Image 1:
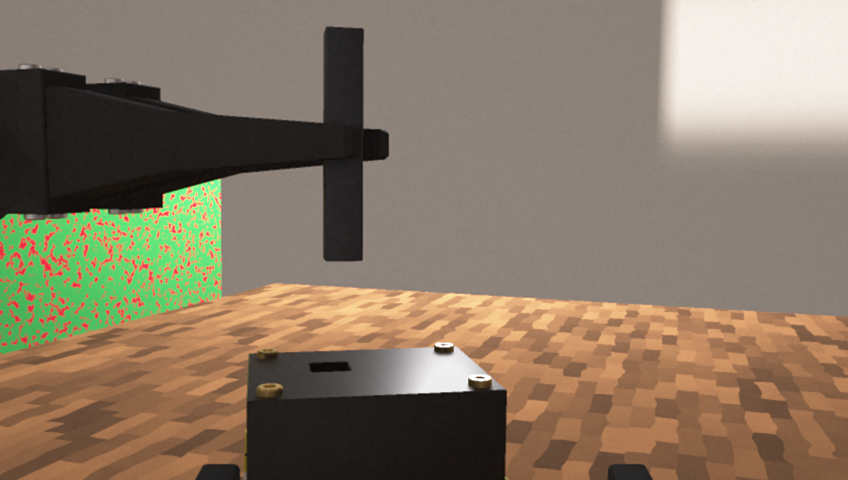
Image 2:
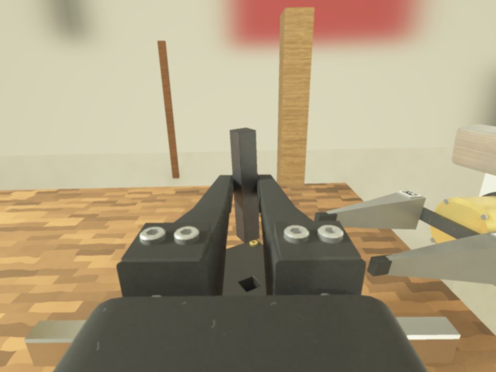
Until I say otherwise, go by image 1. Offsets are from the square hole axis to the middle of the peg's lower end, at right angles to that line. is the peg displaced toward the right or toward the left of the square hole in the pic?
toward the right
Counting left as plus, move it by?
3.4 mm
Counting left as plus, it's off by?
-3.4 mm
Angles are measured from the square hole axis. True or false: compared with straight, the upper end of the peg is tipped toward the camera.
False
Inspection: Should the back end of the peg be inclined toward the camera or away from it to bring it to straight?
The back end should be inclined 2° toward the camera.
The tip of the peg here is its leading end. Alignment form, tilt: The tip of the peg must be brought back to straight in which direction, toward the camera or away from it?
The tip must be brought back 2° away from the camera.
